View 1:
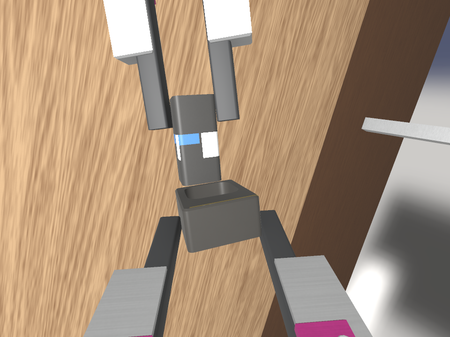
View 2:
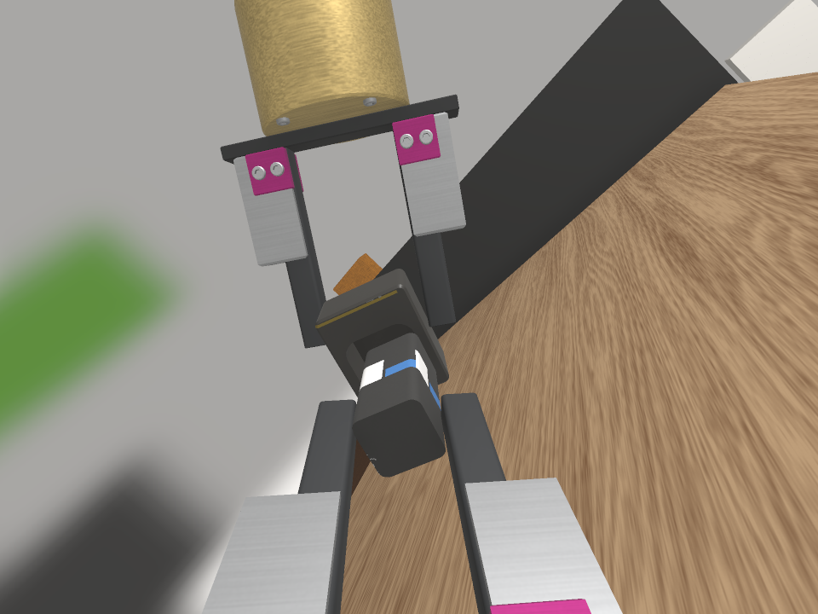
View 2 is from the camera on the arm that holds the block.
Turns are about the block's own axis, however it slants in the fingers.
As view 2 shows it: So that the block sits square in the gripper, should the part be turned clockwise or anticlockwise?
clockwise

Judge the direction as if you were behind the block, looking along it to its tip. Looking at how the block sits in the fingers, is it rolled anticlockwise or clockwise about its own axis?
anticlockwise

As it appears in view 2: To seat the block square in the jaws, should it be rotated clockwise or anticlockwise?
clockwise

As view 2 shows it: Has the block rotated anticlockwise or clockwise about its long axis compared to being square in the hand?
anticlockwise
